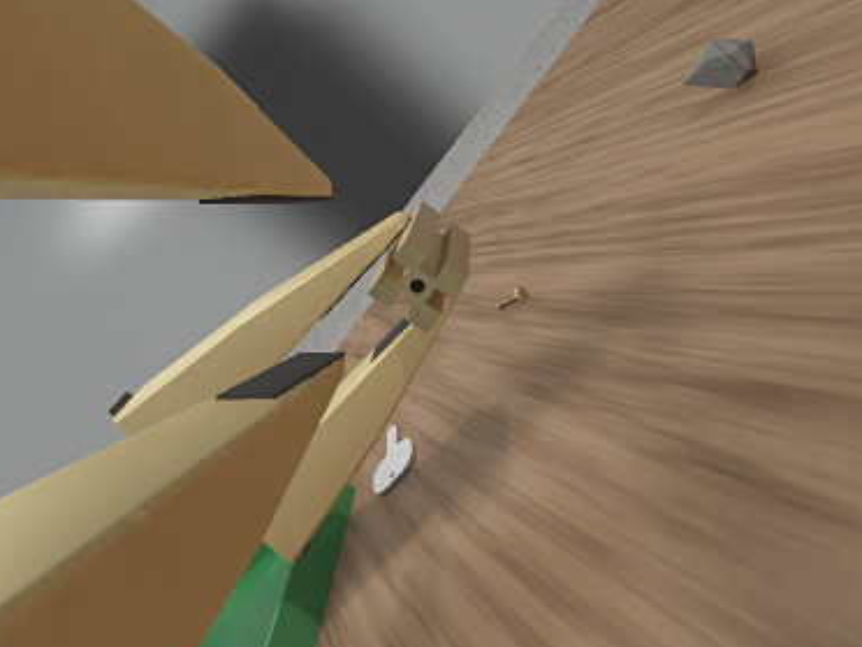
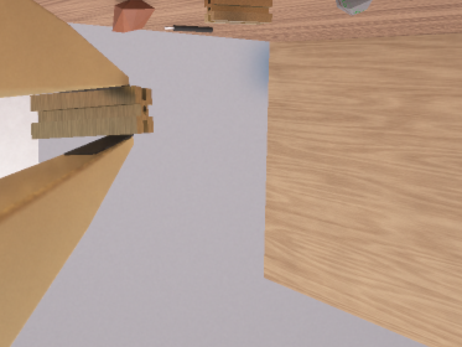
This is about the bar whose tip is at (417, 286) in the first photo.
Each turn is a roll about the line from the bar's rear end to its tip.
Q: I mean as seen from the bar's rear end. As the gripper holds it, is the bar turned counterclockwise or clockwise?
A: Clockwise
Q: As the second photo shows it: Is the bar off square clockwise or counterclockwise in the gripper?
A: Clockwise
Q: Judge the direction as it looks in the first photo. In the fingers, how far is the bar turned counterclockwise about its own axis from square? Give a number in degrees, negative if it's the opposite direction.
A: 7
